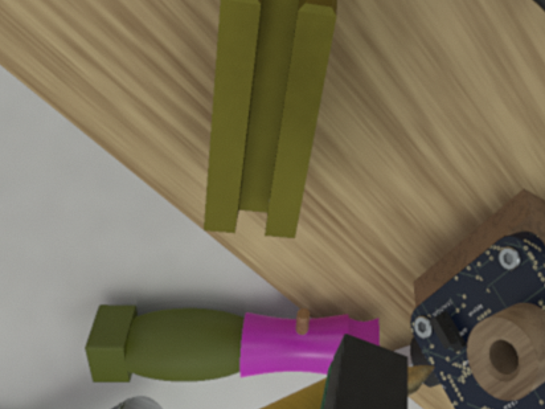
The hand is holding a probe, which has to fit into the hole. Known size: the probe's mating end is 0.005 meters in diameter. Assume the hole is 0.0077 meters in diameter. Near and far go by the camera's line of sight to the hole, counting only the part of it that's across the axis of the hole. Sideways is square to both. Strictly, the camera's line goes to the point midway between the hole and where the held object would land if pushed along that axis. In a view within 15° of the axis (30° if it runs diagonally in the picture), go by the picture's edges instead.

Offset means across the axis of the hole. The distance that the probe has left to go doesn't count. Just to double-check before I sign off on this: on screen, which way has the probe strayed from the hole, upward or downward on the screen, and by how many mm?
Upward, 5.2 mm

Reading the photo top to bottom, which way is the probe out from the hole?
Toward the top
